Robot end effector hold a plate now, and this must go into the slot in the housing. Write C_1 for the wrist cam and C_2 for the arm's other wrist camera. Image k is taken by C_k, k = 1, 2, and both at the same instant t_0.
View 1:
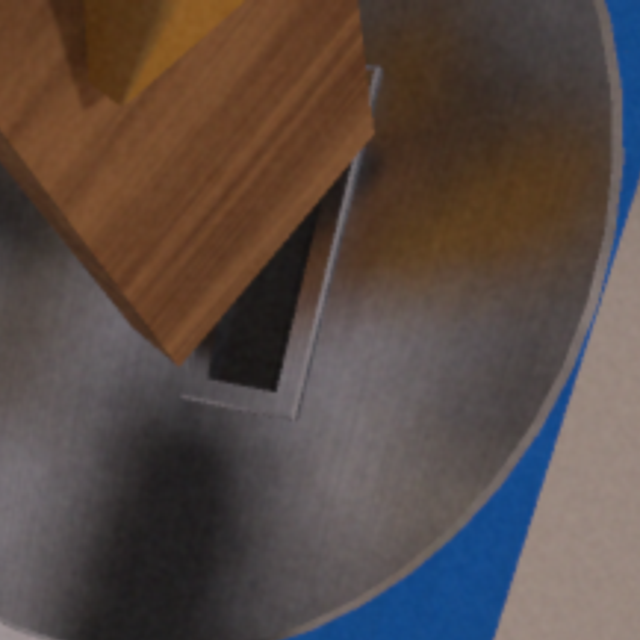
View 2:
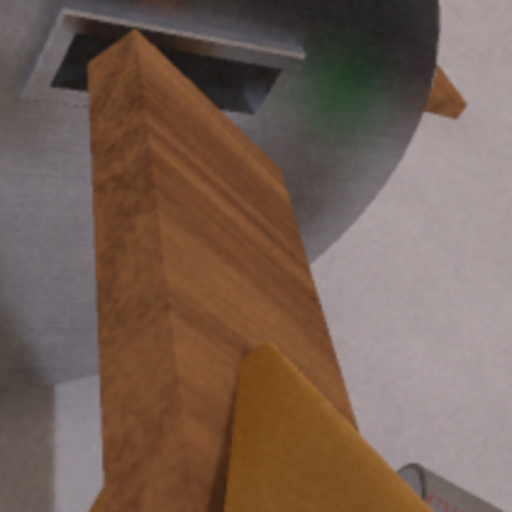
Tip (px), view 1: (249, 234)
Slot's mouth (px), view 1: (273, 242)
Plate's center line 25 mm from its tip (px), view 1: (193, 96)
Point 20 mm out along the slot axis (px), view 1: (225, 202)
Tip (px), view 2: (189, 118)
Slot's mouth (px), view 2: (173, 77)
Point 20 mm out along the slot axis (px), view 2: (234, 199)
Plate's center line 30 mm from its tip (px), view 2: (229, 331)
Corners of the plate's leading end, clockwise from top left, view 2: (87, 62), (135, 27), (279, 167), (236, 196)
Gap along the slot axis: 6.1 mm
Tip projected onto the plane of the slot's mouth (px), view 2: (173, 84)
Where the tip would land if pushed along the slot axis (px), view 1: (262, 245)

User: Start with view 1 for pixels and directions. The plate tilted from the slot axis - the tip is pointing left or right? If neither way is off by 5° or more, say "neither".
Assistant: neither

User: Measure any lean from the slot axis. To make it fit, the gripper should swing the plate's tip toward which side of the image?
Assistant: Right

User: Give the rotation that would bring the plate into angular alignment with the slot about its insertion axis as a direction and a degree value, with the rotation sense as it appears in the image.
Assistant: anticlockwise 27 deg

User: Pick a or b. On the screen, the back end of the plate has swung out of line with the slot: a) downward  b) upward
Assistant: b

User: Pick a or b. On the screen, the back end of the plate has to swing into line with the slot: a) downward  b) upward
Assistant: a

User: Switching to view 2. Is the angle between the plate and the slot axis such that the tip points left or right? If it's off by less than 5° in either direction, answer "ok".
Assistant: Right

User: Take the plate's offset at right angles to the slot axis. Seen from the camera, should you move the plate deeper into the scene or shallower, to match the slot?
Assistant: Shallower

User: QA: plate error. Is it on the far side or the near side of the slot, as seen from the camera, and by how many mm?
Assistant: Far side, 1.1 mm
